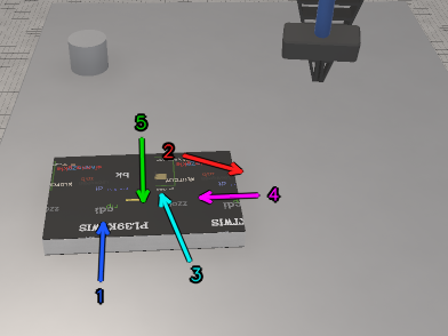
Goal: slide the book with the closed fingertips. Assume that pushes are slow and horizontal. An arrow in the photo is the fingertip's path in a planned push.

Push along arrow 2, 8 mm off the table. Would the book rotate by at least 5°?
Yes.
